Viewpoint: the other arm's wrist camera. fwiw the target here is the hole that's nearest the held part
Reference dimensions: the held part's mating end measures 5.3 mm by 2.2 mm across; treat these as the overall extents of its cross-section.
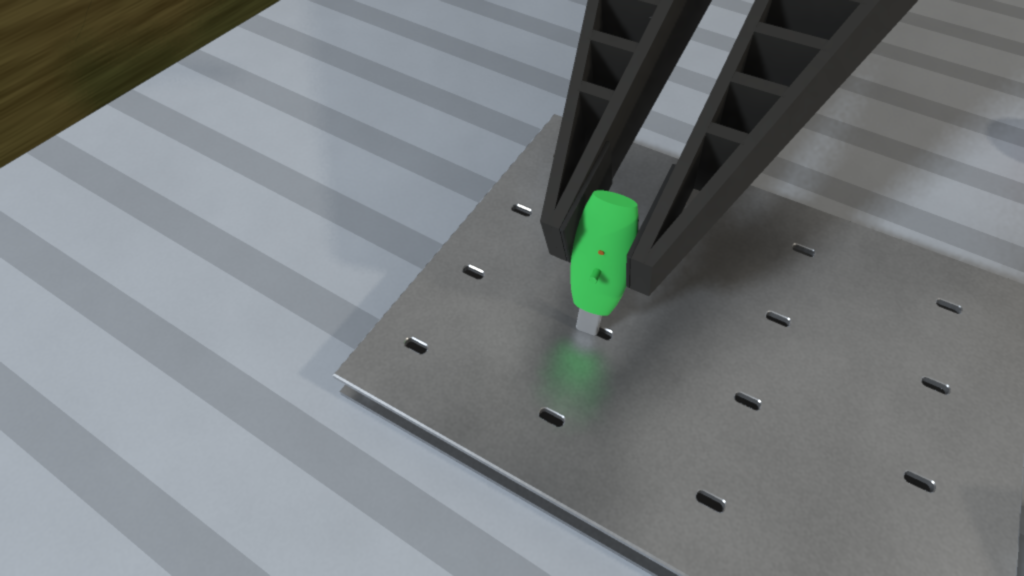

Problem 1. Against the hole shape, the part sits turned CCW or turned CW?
CCW
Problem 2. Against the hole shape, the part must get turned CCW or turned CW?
CW
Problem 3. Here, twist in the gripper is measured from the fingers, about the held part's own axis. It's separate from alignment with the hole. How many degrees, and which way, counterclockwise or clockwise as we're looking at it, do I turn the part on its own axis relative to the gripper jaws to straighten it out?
6 degrees clockwise
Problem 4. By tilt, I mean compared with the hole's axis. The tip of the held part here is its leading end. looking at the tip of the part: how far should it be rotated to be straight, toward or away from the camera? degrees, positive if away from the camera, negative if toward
+4°
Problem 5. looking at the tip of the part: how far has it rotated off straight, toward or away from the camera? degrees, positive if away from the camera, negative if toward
-4°
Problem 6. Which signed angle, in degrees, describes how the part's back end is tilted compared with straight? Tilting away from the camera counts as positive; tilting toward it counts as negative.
+4°
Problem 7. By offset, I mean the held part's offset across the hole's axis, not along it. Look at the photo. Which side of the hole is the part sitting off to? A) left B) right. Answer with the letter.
A
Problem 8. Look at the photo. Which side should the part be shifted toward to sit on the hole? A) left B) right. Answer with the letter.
B
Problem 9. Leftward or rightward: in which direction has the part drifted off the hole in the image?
Leftward
